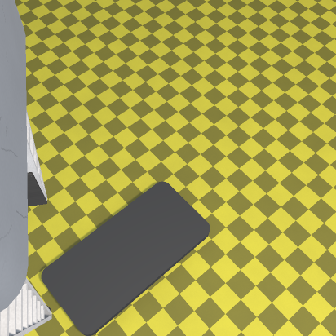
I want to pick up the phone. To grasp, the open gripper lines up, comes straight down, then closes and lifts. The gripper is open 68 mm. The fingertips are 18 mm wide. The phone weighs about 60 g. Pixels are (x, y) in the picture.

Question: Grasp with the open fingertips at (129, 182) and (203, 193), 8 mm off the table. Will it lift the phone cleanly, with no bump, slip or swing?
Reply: No.
